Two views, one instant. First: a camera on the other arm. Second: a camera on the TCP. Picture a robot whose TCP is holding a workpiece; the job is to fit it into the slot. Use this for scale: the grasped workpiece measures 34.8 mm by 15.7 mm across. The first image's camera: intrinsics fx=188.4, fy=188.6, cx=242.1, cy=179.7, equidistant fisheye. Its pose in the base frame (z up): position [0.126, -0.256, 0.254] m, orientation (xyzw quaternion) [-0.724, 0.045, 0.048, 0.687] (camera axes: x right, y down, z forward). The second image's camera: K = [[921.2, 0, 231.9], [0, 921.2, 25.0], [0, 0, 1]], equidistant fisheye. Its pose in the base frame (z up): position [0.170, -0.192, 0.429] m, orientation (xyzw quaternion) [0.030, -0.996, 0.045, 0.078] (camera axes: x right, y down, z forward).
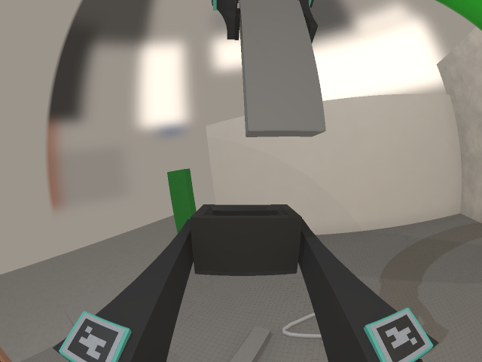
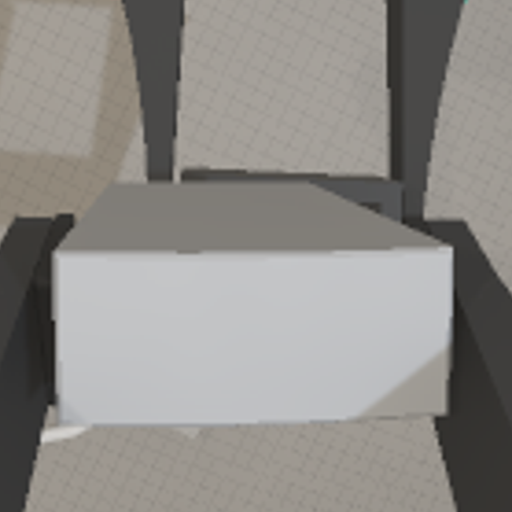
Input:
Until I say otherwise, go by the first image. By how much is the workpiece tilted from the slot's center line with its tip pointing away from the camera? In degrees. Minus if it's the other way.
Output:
0
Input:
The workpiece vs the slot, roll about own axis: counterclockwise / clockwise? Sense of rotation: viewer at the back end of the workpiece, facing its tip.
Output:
counterclockwise
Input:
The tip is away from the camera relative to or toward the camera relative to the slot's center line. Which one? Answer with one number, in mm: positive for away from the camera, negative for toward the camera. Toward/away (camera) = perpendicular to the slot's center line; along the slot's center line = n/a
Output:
-5
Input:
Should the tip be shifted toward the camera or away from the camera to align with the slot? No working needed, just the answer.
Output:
away
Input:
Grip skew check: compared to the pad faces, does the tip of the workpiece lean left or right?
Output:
right
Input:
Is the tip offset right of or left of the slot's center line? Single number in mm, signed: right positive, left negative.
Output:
+18
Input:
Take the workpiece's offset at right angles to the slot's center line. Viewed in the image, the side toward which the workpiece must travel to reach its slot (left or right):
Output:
Left
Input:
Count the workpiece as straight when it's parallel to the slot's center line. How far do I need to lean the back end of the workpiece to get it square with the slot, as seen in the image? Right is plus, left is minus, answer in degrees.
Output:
3°
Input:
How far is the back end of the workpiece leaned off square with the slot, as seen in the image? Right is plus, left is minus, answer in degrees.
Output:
-3°
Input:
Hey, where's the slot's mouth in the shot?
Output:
(245, 210)
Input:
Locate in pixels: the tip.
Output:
(284, 134)
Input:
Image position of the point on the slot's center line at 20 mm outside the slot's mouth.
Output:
(245, 170)
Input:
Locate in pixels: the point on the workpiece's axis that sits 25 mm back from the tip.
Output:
(280, 84)
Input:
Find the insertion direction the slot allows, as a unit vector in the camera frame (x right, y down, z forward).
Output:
[0.00, 1.00, 0.07]
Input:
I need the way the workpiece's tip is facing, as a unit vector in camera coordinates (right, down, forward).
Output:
[0.05, 1.00, 0.06]
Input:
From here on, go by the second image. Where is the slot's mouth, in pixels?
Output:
(289, 246)
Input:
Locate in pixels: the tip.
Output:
(209, 226)
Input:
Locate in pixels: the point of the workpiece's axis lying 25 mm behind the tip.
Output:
(217, 246)
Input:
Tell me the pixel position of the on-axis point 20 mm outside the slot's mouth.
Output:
(298, 259)
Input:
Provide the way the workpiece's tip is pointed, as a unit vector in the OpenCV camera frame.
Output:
[-0.07, 0.10, 0.99]
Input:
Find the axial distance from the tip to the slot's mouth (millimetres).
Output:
37
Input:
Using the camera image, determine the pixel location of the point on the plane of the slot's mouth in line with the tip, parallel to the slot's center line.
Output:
(209, 208)
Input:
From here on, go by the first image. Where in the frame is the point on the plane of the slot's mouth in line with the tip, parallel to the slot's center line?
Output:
(283, 213)
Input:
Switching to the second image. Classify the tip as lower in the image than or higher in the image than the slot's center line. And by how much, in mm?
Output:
8 mm higher
